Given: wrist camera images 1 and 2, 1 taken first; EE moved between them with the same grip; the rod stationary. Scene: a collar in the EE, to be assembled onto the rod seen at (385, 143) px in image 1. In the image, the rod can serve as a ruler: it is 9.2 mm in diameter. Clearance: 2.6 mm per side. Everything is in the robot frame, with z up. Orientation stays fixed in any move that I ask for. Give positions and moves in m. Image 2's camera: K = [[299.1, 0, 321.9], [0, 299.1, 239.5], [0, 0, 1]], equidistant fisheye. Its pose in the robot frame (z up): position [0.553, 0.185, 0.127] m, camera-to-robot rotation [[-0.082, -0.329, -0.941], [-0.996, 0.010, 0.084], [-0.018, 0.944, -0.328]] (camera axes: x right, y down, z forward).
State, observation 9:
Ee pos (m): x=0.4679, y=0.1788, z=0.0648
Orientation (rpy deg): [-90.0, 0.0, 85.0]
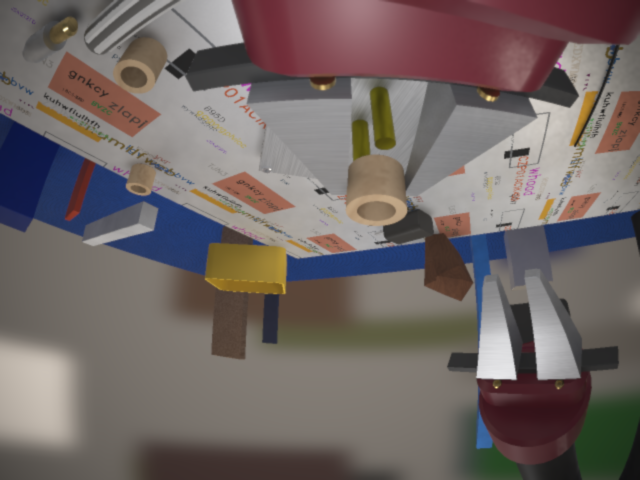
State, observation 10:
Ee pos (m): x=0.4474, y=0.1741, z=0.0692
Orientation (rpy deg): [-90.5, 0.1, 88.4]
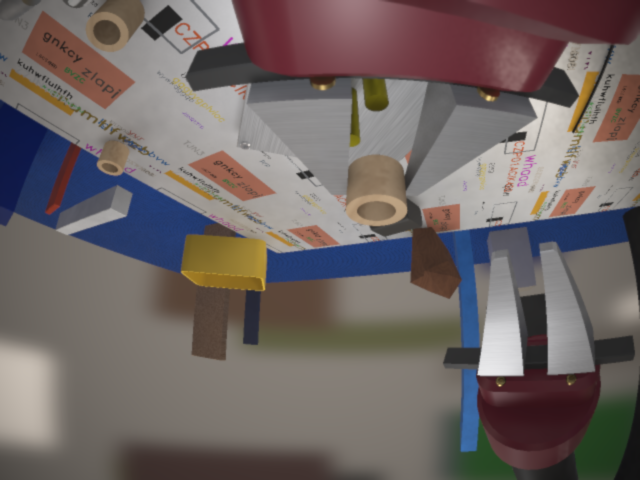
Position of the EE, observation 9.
x=0.4679, y=0.1788, z=0.0648

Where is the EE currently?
x=0.4474, y=0.1741, z=0.0692

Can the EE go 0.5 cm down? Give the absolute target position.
x=0.4474, y=0.1741, z=0.0642
